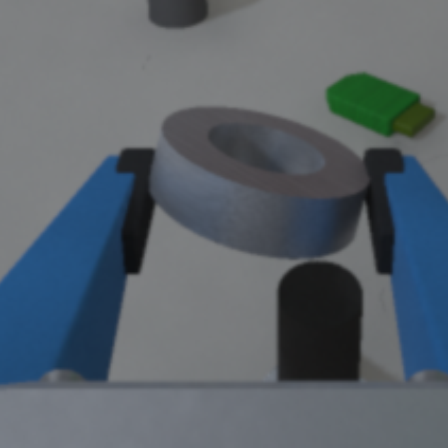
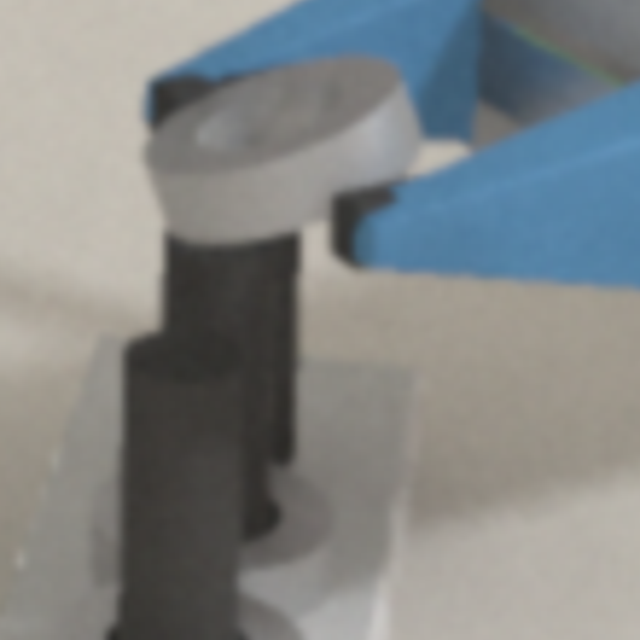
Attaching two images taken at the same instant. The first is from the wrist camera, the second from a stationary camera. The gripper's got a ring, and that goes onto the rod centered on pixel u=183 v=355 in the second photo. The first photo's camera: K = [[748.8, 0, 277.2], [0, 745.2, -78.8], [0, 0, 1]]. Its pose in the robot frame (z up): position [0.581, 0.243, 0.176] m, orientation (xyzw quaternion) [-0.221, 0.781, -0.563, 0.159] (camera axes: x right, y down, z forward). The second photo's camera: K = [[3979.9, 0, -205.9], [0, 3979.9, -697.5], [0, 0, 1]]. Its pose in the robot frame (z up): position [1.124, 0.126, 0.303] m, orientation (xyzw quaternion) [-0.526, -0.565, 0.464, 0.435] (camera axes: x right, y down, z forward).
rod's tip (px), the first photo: (320, 292)
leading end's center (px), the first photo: (252, 201)
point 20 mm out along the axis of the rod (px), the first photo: (322, 204)
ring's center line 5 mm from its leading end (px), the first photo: (259, 173)
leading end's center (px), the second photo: (293, 182)
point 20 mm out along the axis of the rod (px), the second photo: (186, 213)
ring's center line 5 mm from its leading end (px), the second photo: (281, 146)
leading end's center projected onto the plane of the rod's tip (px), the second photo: (288, 379)
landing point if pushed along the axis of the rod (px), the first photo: (254, 329)

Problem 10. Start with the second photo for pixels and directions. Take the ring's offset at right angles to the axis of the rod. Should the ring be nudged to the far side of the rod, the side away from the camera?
Yes

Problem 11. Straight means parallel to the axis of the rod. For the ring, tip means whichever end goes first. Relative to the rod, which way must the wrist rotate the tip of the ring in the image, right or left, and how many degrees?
Left, 20.2 degrees

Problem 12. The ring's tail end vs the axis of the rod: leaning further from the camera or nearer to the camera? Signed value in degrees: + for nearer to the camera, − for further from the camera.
-3.1

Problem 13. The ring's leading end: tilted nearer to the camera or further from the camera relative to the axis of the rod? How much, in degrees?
nearer, 3.1°

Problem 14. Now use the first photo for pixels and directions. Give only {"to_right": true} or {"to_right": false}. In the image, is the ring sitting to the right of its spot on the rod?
{"to_right": false}

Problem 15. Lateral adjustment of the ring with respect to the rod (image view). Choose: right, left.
Right
